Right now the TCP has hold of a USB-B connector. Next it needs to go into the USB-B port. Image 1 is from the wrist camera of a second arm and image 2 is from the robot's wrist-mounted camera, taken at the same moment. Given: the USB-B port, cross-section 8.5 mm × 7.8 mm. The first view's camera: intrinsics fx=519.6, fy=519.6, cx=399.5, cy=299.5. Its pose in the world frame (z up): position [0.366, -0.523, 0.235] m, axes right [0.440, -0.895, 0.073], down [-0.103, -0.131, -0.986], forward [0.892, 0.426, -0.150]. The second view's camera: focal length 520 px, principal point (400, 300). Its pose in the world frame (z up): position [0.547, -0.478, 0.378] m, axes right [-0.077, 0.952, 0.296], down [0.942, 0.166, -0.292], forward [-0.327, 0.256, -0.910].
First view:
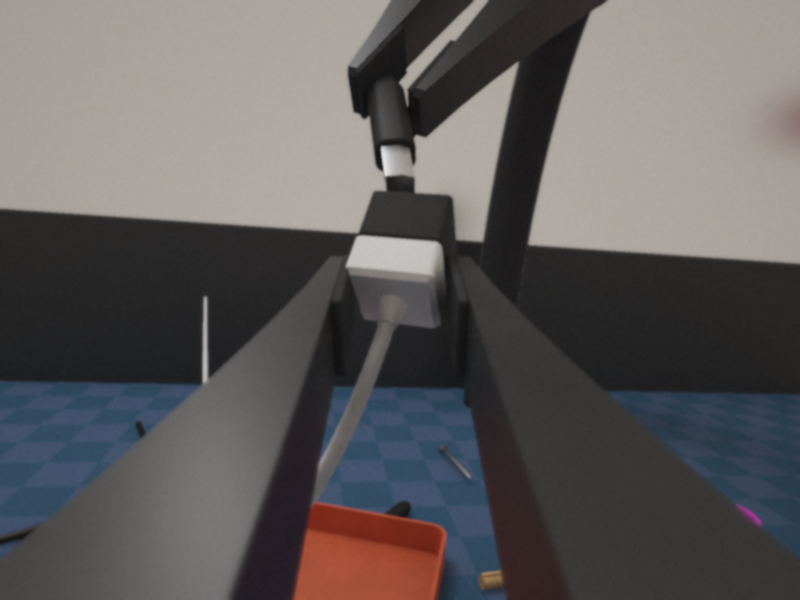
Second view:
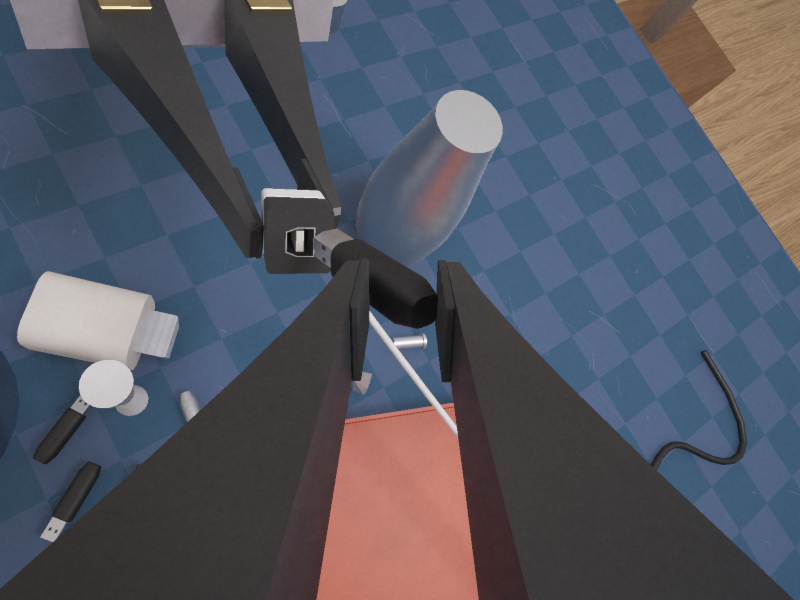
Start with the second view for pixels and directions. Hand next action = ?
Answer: Swing the USB-B connector's tail end 17.3° to the left and 9.3° toward the viewer, pivoting on its tip. Turn it 5.7° clockwise, as seen from its tail end. Shift the USB-B connector 6.3 mm to the left. Then push it straight in.
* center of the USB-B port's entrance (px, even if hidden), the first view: (416, 222)
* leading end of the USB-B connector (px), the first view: (400, 187)
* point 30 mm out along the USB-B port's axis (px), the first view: (438, 142)
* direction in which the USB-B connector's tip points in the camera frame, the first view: [0.11, 0.80, -0.60]
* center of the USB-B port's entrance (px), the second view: (300, 242)
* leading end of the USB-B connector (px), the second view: (325, 244)
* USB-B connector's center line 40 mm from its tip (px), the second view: (412, 302)
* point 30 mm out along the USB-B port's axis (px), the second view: (316, 283)
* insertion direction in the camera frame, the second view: [-0.29, -0.43, 0.85]
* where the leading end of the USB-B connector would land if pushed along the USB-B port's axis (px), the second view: (320, 233)
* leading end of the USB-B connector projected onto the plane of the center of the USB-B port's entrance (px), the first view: (392, 212)
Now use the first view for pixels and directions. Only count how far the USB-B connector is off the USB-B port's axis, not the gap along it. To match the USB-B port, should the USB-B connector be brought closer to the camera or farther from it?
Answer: Farther
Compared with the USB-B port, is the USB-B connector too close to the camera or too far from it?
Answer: Too close
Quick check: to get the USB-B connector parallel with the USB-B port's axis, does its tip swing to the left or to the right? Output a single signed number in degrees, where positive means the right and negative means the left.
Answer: -18.2
